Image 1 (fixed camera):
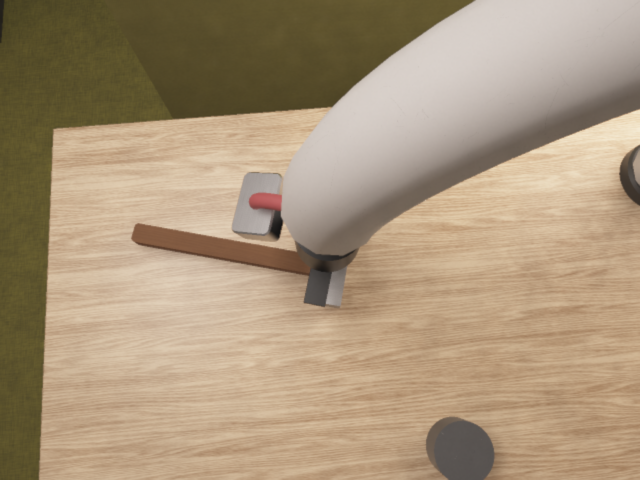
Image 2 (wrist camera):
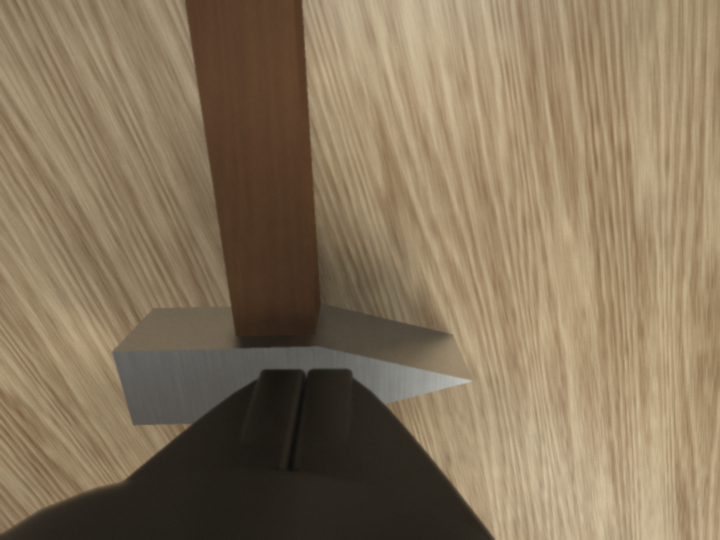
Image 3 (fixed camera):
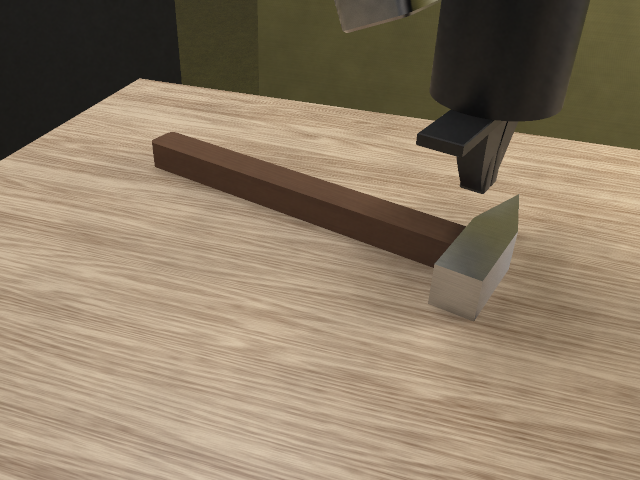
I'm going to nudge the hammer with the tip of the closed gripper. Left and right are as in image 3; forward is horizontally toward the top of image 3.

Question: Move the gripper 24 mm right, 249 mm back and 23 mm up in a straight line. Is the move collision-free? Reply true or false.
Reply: true
